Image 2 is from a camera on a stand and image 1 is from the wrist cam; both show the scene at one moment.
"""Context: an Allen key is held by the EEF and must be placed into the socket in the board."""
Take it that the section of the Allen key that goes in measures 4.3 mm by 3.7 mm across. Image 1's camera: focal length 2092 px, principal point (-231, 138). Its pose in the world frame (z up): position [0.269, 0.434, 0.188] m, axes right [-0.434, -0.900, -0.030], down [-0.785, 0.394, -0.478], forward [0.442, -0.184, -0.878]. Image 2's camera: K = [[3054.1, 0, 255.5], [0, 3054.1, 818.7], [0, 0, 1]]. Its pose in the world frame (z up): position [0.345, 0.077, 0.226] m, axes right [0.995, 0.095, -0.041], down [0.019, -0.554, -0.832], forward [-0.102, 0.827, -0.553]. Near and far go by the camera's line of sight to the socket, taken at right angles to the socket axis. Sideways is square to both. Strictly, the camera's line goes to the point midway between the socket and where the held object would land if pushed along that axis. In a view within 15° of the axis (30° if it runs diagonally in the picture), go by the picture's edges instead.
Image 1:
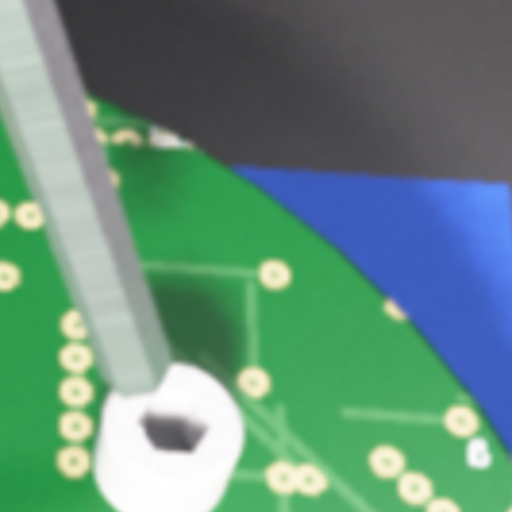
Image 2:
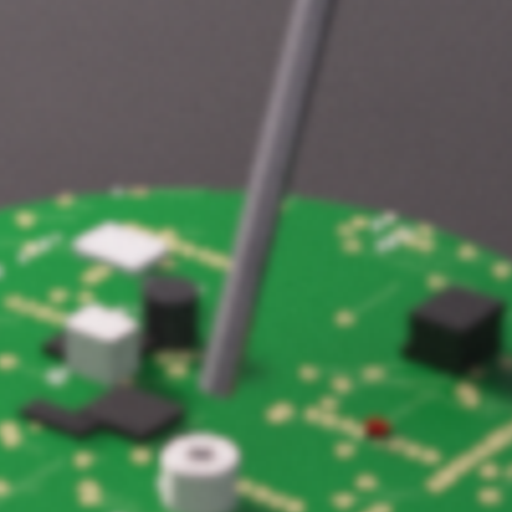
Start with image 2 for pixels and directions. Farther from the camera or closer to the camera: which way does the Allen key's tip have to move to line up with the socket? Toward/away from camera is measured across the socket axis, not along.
closer
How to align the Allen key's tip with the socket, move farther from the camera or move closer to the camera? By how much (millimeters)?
2.5 mm closer
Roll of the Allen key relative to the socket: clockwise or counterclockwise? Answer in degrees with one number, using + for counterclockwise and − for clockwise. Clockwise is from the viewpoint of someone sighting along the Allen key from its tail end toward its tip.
+5.7
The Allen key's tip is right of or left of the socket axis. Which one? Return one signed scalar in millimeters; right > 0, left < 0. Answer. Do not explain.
+1.6
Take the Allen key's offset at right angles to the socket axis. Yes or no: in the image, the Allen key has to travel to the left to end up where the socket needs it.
Yes
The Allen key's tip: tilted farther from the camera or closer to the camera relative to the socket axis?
closer
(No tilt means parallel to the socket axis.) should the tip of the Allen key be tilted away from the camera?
yes
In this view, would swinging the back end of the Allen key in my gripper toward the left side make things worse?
No
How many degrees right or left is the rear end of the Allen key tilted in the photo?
13.1° right.
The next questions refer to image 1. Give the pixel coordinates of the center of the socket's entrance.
(173, 421)
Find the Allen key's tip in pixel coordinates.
(138, 372)
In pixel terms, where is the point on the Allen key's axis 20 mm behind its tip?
(69, 179)
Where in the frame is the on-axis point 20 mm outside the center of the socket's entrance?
(225, 261)
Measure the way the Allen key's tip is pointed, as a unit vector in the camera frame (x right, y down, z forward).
[0.31, 0.59, 0.75]
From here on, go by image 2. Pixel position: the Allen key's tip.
(216, 393)
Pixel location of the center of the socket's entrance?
(201, 454)
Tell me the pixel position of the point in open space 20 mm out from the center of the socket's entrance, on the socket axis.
(203, 298)
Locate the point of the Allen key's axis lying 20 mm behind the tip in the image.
(259, 227)
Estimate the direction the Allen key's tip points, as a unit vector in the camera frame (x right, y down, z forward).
[-0.25, 0.88, 0.40]
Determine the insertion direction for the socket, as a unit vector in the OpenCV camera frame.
[-0.02, 0.81, 0.59]
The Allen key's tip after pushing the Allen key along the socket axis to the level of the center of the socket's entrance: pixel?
(215, 443)
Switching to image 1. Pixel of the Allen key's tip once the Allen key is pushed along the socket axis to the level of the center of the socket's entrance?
(124, 421)
